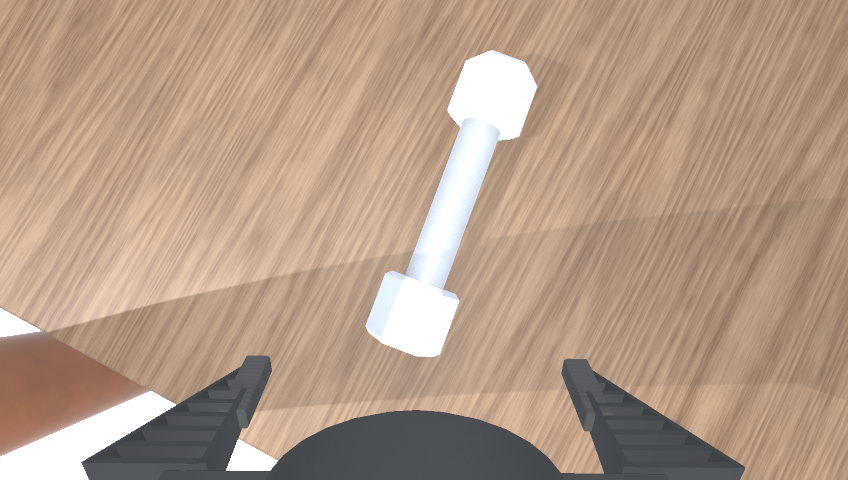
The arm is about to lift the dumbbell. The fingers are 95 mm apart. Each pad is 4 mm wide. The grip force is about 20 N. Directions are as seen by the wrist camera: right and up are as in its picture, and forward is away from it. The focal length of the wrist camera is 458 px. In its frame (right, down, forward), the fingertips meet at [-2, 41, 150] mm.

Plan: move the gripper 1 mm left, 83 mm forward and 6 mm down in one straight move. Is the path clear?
Yes

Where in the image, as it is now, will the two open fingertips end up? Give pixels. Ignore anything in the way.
[324, 331] and [511, 333]

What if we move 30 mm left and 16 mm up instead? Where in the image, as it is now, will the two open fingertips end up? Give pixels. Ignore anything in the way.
[180, 314] and [472, 317]

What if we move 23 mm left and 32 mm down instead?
[199, 462] and [490, 464]

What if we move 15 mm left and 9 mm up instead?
[226, 336] and [517, 339]
